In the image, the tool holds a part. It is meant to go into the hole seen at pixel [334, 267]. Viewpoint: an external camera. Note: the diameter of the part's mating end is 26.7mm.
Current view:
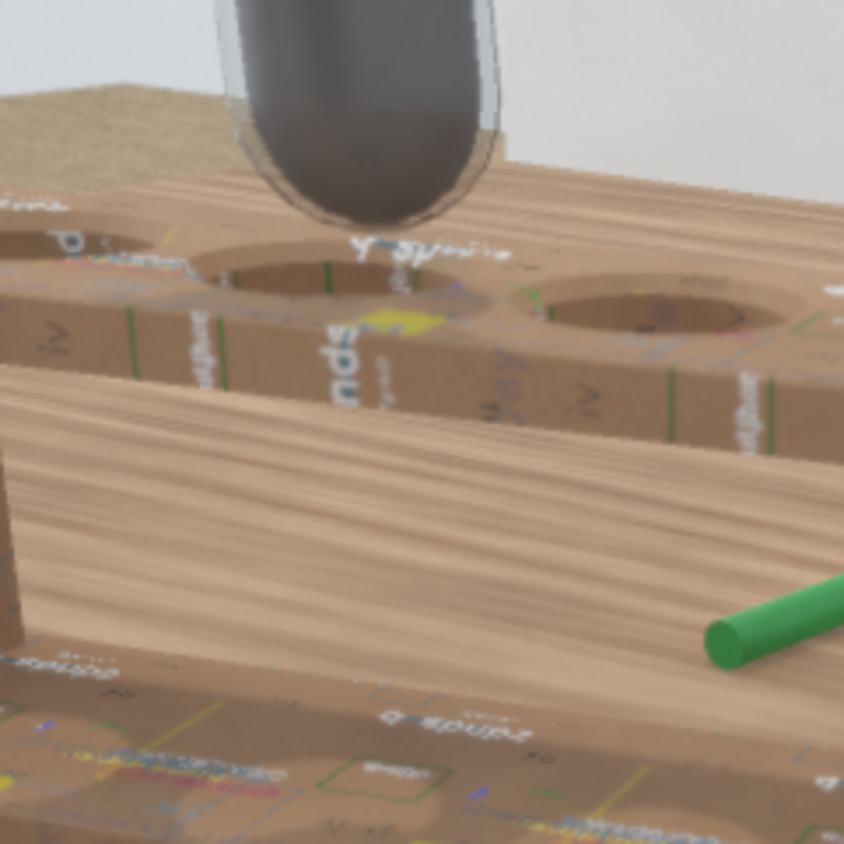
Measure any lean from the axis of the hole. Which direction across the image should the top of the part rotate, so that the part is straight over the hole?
Right
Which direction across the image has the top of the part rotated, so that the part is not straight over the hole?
Left
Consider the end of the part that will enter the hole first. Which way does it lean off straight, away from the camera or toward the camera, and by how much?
Toward the camera, 5°
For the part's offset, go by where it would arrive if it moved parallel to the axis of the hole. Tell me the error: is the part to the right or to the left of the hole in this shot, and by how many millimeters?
To the right, 4.9 millimeters
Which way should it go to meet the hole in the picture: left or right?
Left
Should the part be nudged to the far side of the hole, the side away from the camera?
Yes
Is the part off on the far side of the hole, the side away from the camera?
No
